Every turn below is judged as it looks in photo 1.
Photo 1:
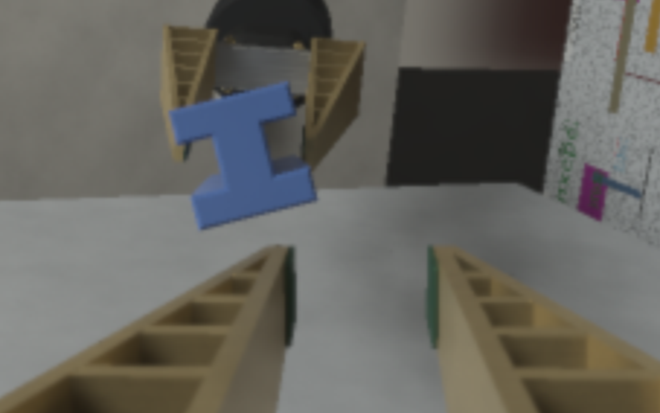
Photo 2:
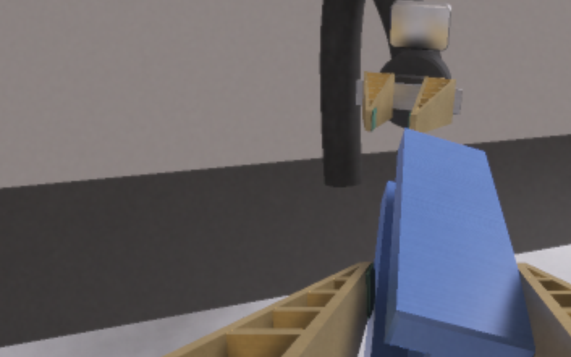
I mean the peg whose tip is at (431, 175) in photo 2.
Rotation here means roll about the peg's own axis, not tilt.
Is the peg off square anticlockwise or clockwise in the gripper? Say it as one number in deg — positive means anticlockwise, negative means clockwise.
19
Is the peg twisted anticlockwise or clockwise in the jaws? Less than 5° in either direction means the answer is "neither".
anticlockwise
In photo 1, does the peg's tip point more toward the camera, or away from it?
toward
